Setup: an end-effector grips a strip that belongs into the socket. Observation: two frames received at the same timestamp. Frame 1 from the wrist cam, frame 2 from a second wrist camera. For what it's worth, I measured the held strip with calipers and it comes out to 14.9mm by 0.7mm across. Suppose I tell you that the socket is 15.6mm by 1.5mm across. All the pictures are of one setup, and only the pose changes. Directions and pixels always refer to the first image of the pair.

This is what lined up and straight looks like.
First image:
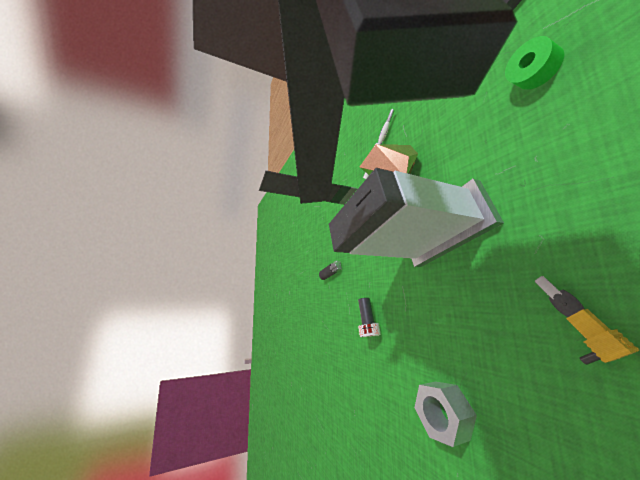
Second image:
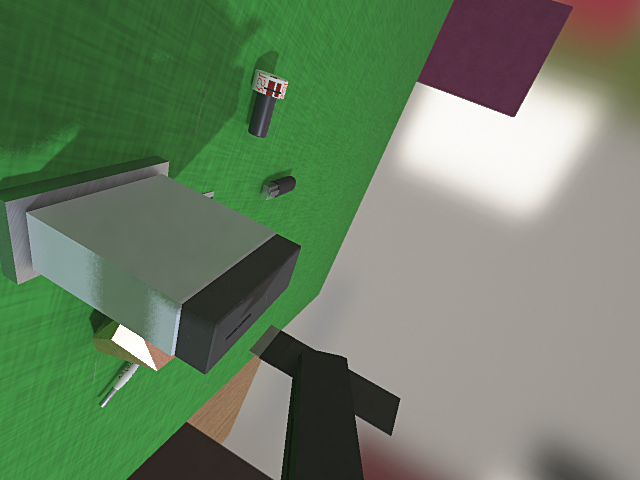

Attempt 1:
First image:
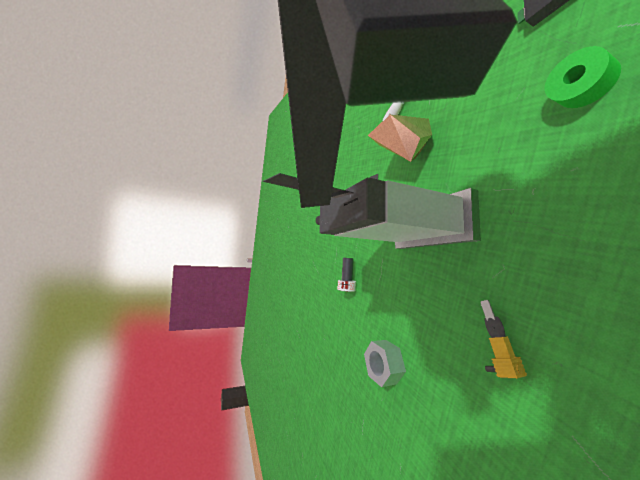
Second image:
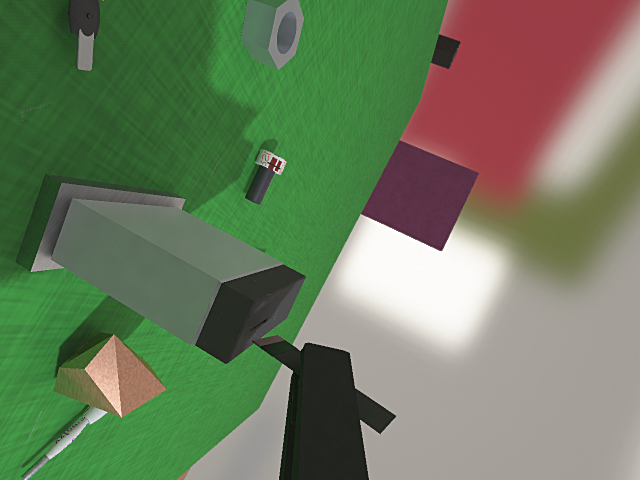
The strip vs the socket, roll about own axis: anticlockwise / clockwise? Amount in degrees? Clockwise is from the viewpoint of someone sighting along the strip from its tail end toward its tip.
clockwise, 1 degree

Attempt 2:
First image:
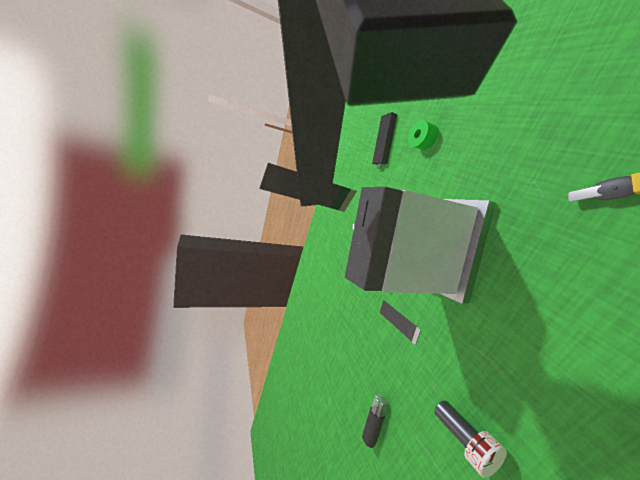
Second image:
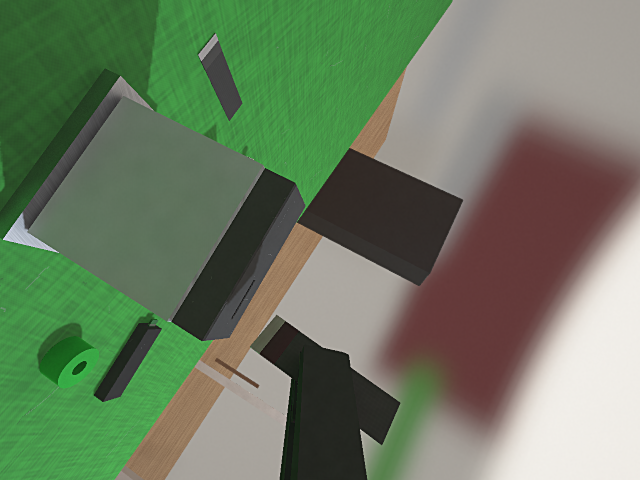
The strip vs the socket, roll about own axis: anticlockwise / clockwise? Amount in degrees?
clockwise, 33 degrees
